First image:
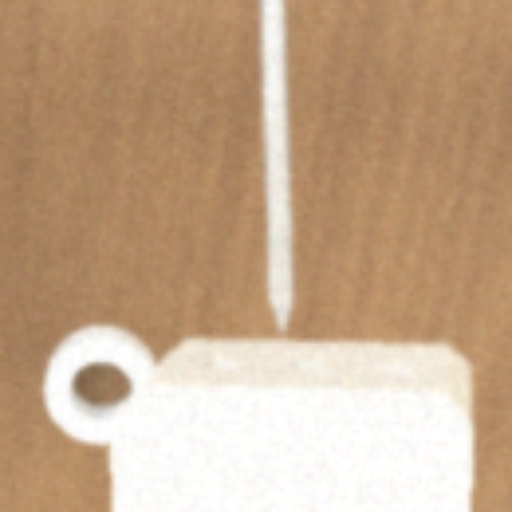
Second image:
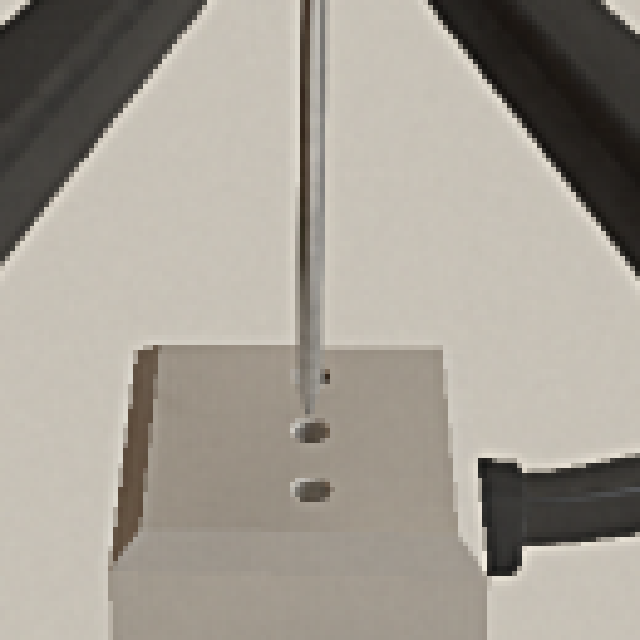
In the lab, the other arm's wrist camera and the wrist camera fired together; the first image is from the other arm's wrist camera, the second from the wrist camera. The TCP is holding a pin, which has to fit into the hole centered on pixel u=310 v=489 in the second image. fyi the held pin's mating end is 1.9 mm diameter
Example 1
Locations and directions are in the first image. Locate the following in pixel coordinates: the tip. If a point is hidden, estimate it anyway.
(282, 332)
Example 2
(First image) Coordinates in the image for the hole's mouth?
(221, 364)
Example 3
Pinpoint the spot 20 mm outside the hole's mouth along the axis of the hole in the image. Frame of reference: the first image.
(222, 115)
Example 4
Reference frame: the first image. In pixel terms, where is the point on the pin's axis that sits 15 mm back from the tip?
(277, 145)
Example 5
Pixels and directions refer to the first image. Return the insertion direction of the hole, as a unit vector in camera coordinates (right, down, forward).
[-0.01, 0.98, 0.22]
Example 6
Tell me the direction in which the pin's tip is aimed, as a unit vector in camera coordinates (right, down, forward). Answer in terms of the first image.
[0.03, 0.98, 0.21]
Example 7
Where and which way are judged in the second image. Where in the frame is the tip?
(309, 416)
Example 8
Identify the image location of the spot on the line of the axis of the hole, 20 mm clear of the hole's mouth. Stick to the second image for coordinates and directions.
(314, 246)
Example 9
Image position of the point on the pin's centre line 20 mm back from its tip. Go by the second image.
(312, 181)
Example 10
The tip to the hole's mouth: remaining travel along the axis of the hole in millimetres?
3 mm
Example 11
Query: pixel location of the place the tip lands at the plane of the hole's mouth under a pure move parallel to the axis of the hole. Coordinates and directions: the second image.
(308, 447)
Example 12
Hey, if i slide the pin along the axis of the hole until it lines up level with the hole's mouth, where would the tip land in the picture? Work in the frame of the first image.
(282, 365)
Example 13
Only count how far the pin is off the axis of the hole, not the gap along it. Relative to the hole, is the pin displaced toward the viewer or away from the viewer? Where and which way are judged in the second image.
Away from the viewer
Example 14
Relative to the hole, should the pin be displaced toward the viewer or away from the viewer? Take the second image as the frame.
Toward the viewer
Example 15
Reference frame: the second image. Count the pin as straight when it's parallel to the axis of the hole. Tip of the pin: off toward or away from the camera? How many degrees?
Away, 2°
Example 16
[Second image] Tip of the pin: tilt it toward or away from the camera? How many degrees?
Toward, 2°
